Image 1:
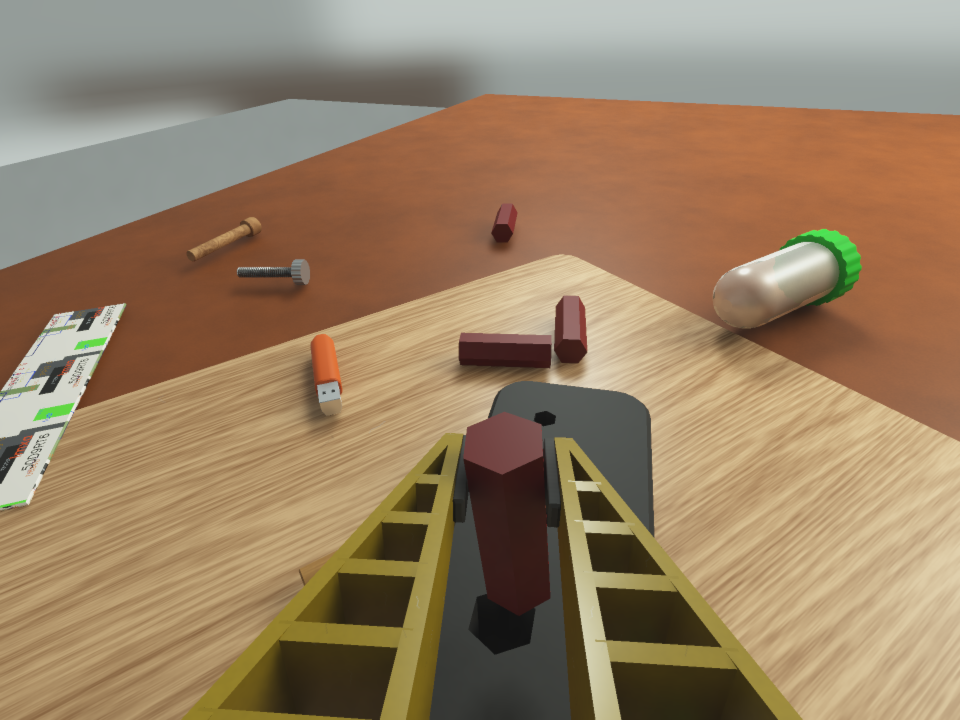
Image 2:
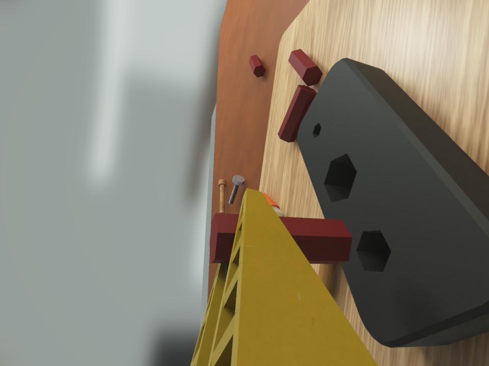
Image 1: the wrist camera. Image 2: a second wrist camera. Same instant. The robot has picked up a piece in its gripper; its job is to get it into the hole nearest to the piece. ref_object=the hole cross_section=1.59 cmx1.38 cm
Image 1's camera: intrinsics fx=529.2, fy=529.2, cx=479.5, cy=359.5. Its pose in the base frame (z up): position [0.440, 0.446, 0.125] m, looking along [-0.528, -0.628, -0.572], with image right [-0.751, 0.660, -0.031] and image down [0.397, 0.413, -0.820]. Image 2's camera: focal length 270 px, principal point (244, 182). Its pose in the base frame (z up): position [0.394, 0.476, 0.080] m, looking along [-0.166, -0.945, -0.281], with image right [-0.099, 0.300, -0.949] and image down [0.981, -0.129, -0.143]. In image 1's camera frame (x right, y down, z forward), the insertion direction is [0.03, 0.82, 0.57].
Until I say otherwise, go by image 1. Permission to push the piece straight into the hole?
Not yet. Swing the piece's back end 4° to the right, pivoting on its tip. Turn it 10° clockwise, as seen from its back end. Move the piece 4 mm to the left and 1 mm away from the viewer. Then push it straight in.
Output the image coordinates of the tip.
(519, 581)
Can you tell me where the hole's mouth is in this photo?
(502, 619)
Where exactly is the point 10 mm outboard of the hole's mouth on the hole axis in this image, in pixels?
(502, 593)
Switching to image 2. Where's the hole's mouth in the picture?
(372, 250)
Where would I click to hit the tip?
(338, 242)
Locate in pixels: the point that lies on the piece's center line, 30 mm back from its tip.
(246, 239)
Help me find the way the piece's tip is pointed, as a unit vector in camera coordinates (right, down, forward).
[0.97, 0.08, 0.24]
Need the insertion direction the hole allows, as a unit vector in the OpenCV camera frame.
[0.95, 0.14, 0.28]
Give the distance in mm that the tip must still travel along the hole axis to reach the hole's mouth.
16 mm
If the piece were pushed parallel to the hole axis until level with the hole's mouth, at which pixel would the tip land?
(379, 246)
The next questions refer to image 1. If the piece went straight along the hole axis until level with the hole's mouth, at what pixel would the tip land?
(518, 623)
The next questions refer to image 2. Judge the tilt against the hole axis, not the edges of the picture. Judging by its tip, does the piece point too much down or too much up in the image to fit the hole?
up
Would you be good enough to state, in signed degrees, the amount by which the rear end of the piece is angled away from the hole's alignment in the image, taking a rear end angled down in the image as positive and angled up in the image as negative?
+3°
